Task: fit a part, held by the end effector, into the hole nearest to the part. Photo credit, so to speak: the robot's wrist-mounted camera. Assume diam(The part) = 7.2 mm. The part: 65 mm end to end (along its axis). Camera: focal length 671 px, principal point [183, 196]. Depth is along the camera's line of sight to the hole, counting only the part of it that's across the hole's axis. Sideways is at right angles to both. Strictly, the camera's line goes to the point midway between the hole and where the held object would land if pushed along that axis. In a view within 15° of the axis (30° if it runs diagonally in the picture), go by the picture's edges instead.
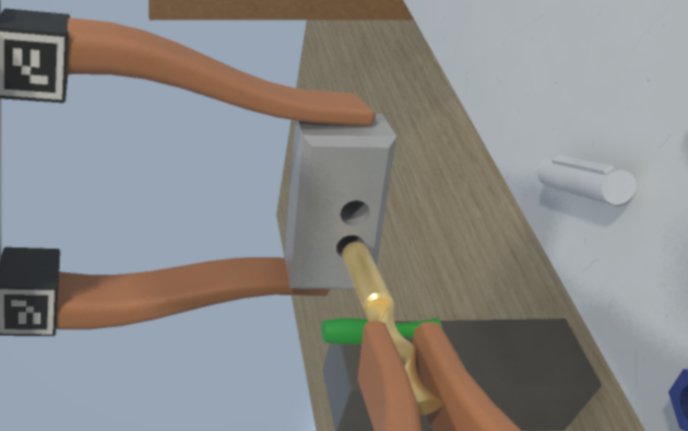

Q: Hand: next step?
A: Swing the part's tail end 2° left and 5° farther from the camera, pivoting on its leading end. Move the part 1 mm left and 1 mm closer to the camera. Then slide it straight in.

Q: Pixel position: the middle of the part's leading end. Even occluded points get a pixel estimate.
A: [355, 252]

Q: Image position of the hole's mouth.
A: [350, 247]

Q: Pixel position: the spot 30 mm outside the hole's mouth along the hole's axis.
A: [373, 313]

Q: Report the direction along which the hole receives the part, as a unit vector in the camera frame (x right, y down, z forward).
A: [0.04, -0.46, 0.89]

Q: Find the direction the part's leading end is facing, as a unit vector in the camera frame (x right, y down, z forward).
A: [0.04, -0.37, 0.93]

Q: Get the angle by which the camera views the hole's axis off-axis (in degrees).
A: 33

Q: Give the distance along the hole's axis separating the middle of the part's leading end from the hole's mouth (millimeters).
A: 1

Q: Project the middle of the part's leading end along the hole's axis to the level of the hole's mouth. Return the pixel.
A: [354, 250]
